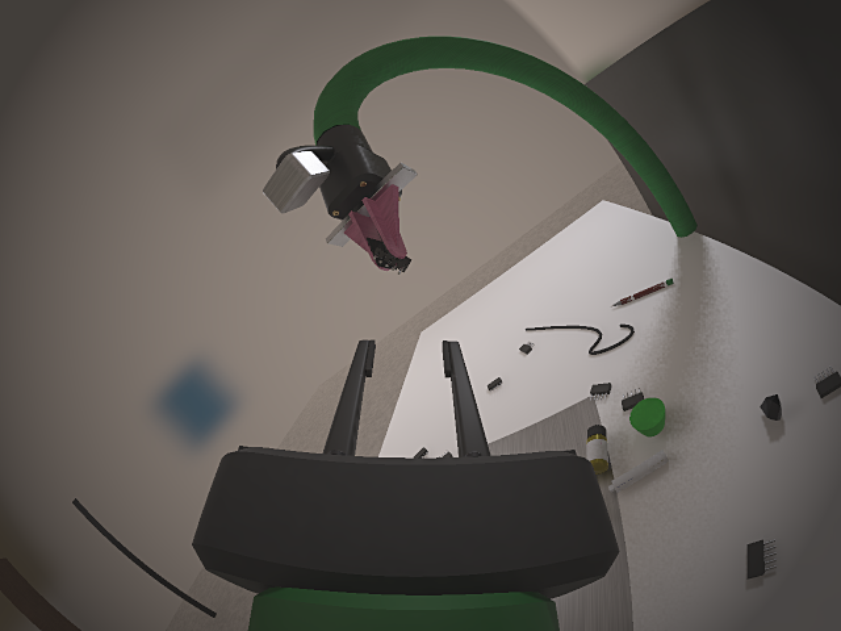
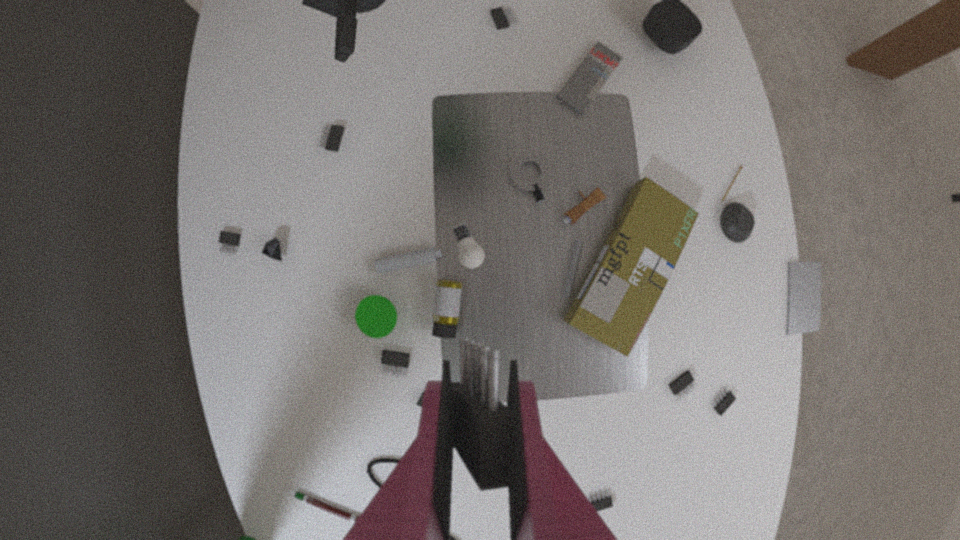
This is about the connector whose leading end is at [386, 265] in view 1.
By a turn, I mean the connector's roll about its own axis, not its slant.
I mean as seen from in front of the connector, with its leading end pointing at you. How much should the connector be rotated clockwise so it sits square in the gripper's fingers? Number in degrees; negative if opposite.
15
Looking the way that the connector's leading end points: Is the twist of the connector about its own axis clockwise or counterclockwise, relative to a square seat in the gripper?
Clockwise
